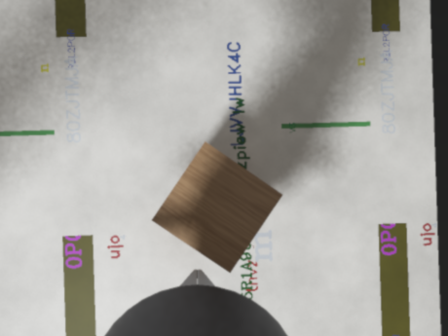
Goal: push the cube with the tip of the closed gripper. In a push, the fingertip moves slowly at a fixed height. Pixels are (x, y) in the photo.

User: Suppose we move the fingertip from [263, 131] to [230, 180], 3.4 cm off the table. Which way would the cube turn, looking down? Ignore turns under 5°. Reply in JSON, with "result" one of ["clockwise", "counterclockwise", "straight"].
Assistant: {"result": "straight"}
